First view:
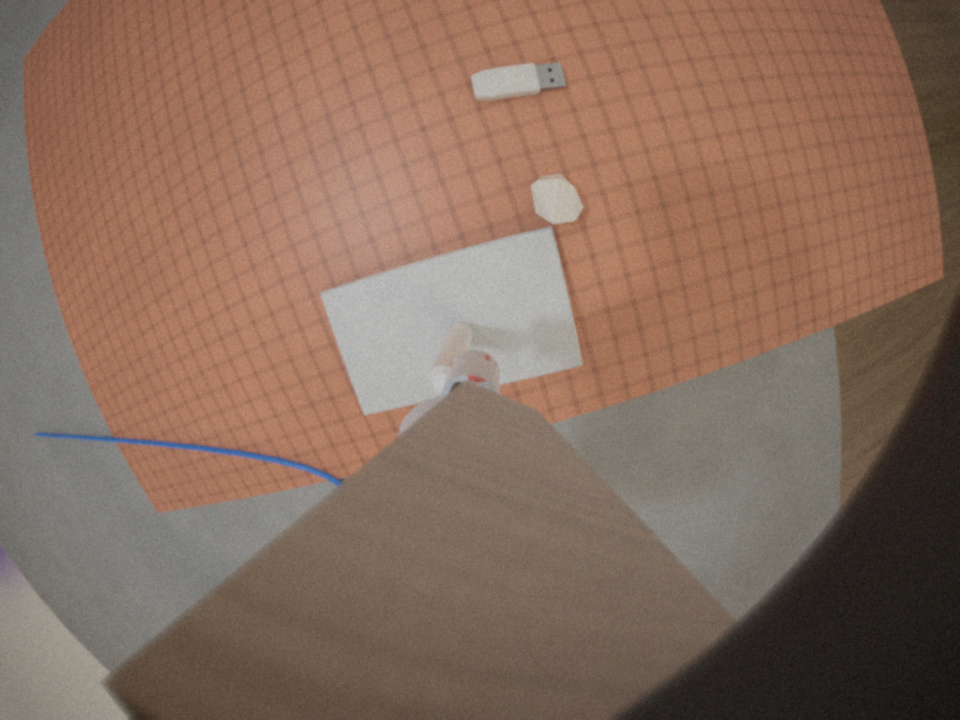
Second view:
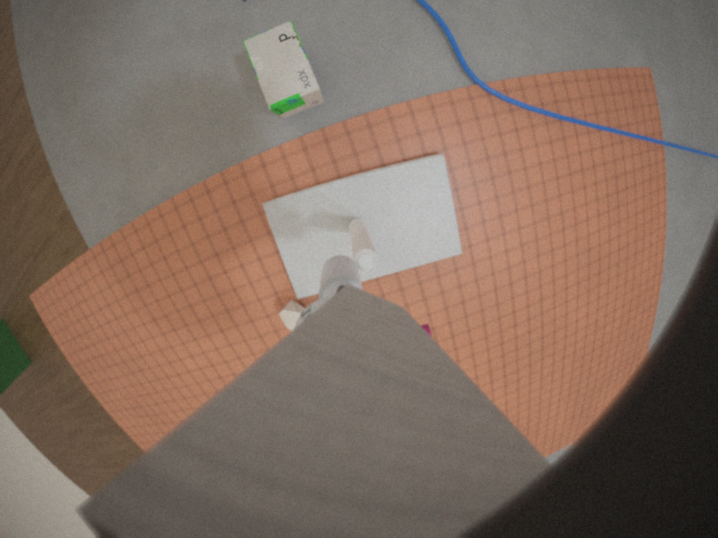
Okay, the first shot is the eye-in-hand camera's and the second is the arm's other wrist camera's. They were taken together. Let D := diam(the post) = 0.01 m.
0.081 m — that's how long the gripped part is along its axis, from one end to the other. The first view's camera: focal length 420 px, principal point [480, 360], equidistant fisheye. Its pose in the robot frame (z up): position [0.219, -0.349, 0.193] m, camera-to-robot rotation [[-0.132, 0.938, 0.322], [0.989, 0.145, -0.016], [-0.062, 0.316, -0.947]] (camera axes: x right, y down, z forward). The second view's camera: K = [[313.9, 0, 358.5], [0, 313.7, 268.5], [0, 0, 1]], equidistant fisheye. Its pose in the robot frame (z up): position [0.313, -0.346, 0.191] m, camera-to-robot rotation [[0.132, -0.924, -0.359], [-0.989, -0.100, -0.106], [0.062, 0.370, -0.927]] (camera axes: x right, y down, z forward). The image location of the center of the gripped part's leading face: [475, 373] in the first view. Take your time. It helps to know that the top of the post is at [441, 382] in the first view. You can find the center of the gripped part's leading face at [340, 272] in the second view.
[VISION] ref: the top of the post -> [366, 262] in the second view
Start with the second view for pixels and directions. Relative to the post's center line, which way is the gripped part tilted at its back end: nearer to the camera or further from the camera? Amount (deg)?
0°

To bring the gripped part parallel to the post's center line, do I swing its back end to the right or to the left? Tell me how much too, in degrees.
0°

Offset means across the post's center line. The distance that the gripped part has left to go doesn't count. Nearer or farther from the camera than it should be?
farther

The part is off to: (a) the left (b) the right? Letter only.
a

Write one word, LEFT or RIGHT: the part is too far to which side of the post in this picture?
LEFT

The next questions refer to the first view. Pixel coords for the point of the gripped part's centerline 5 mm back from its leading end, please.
[473, 379]

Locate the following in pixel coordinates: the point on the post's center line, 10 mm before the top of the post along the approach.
[436, 394]

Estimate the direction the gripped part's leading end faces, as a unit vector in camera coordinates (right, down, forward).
[0.06, -0.32, 0.95]

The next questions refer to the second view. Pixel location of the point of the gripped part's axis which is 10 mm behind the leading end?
[340, 282]

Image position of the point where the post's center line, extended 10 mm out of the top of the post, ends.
[368, 271]

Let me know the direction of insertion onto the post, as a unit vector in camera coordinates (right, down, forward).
[-0.06, -0.37, 0.93]

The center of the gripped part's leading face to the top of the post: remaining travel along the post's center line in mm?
1.7 mm

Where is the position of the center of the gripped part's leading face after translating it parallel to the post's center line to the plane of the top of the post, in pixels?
[340, 271]

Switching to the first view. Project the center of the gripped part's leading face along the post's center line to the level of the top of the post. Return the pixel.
[475, 371]

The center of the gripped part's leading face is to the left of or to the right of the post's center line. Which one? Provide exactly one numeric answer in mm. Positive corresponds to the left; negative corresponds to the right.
-9.1

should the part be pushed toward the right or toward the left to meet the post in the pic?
toward the left
